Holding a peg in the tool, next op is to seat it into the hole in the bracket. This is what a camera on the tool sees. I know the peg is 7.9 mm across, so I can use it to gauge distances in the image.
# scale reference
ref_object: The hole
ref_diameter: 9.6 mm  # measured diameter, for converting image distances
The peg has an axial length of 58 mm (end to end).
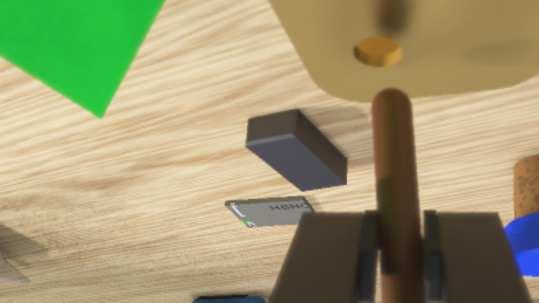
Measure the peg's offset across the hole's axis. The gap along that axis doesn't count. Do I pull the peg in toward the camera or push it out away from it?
Pull it in toward the camera, 2.5 mm.

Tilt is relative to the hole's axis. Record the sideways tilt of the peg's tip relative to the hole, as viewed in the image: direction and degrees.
Left, 4°

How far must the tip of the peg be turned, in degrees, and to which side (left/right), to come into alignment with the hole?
4 degrees, right

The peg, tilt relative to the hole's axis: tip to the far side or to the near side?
Near side

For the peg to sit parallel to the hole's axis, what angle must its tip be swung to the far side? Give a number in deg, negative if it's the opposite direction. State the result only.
6
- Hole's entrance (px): x=377, y=52
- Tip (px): x=390, y=90
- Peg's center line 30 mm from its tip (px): x=400, y=242
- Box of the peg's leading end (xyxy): [381, 85, 399, 94]
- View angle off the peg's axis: 63 degrees

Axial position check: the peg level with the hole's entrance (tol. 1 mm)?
No
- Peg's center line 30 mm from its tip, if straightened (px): x=389, y=236
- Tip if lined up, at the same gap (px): x=377, y=82
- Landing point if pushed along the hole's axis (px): x=390, y=60
